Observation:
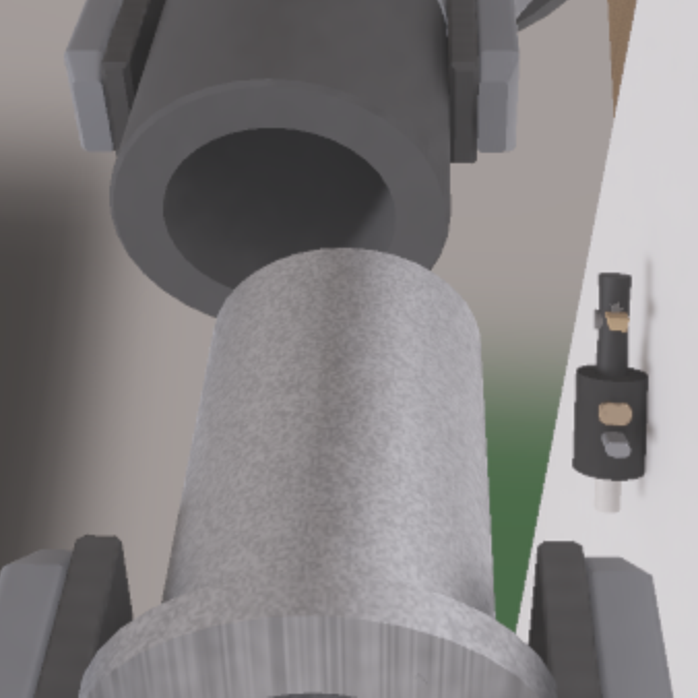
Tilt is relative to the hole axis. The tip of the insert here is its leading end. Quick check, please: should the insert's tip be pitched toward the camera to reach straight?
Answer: Yes
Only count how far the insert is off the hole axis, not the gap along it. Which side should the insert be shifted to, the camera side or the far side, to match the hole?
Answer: The far side, 4 mm.
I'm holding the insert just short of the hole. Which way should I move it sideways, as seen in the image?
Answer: Left.
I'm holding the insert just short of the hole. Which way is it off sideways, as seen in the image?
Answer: Right.
